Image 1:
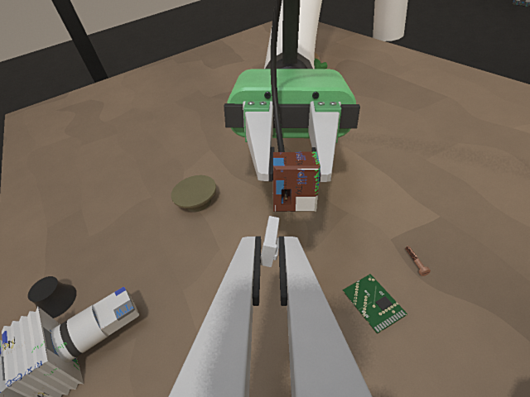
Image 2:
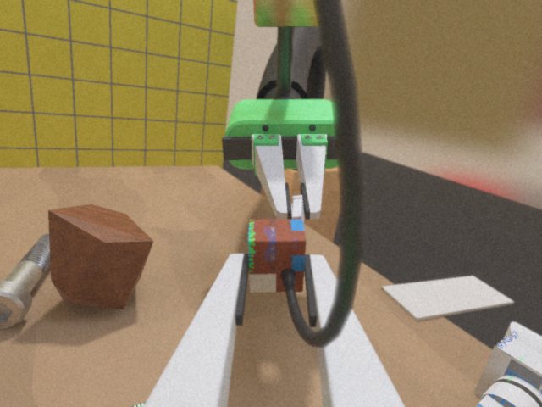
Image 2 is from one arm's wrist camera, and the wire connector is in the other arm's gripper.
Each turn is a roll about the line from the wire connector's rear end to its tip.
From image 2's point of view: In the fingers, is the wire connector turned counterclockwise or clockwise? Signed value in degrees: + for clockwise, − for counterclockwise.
-10
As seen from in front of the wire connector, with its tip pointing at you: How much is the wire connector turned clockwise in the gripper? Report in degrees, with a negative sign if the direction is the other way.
-10
